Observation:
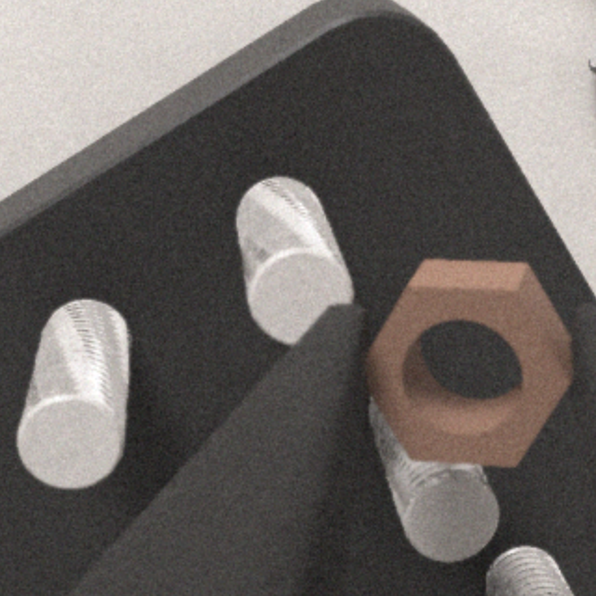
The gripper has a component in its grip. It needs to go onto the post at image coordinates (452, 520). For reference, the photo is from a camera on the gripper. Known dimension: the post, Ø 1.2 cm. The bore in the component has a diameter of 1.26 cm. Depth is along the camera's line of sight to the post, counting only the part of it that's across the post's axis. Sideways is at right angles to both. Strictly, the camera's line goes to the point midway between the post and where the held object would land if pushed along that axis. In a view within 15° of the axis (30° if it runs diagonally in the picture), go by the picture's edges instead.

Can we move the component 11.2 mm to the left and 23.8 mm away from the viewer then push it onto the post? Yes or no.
No. Swing the component's back end 18° to the right and 8° away from the viewer, pivoting on its leading end. Then make that move, and push it straight on.
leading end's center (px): (477, 345)
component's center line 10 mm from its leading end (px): (462, 377)
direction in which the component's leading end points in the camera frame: [0.15, -0.32, 0.93]
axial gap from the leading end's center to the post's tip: 10.8 mm
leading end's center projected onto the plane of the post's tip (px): (459, 314)
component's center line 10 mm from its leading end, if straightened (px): (495, 377)
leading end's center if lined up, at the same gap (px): (468, 561)
